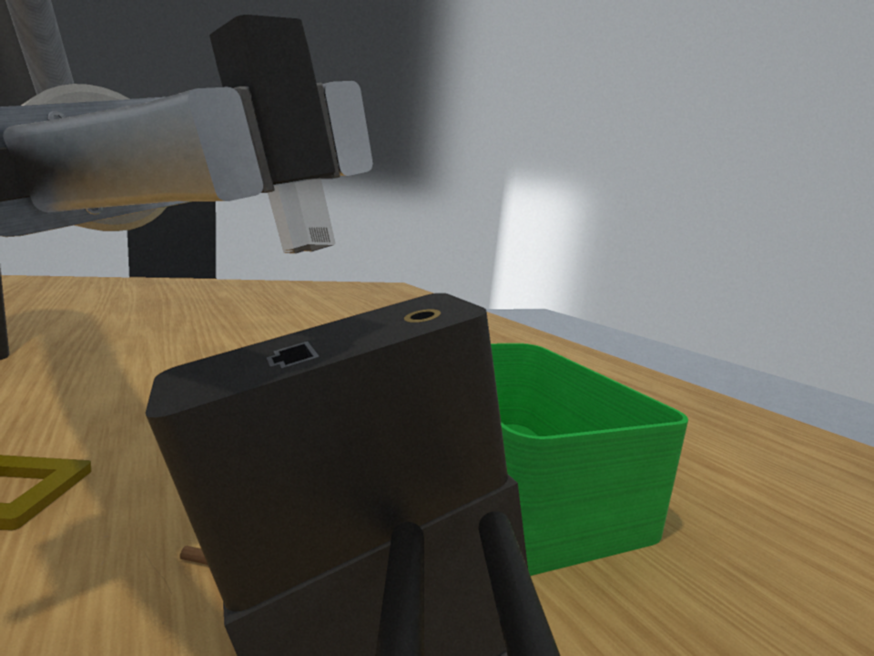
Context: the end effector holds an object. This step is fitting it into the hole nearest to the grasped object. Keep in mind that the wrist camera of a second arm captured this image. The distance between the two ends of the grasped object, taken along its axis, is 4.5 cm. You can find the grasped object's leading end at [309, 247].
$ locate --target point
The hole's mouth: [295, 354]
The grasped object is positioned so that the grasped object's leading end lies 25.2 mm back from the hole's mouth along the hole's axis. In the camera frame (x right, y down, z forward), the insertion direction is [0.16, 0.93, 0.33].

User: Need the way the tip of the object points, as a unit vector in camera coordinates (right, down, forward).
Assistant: [0.15, 0.92, 0.35]

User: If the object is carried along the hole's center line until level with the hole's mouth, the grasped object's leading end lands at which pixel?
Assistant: [334, 347]

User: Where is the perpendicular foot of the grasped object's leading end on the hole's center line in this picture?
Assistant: [267, 254]

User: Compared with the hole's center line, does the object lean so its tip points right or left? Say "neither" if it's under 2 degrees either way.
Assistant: neither

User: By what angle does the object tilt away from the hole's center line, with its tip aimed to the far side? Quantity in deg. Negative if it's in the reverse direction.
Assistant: 1

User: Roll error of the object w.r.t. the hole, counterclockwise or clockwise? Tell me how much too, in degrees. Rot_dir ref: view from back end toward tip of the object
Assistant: 21 degrees counterclockwise
